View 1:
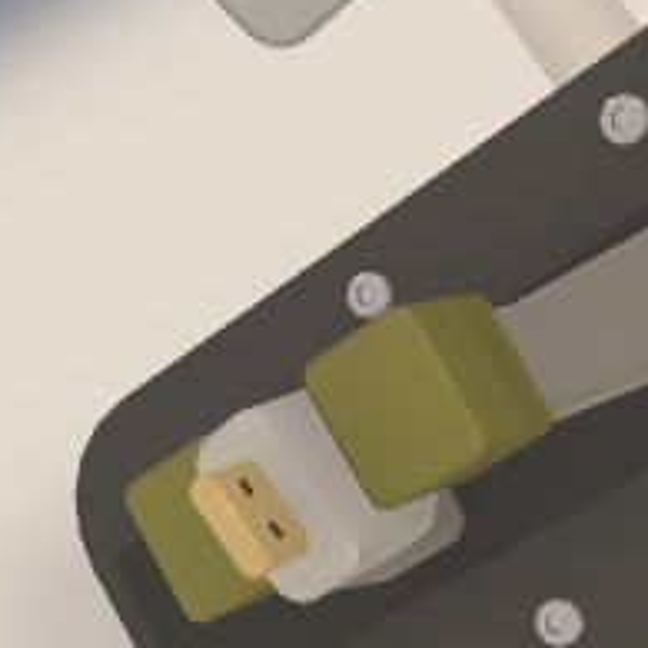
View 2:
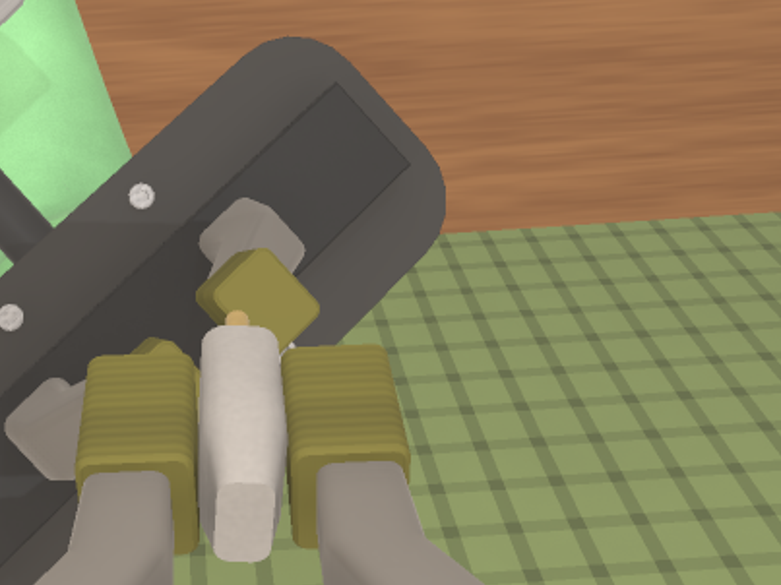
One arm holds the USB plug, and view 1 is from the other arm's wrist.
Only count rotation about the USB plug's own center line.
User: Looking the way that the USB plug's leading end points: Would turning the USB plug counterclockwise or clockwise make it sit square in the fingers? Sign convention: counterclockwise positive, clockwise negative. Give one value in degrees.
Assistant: +5

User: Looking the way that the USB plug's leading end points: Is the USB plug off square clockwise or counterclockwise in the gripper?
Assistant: Clockwise

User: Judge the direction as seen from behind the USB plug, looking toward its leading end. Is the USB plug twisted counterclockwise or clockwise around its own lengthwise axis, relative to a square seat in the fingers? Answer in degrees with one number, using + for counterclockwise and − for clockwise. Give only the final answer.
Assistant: -5

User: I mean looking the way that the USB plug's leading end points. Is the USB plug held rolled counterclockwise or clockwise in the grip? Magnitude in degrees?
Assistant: Clockwise, 5°
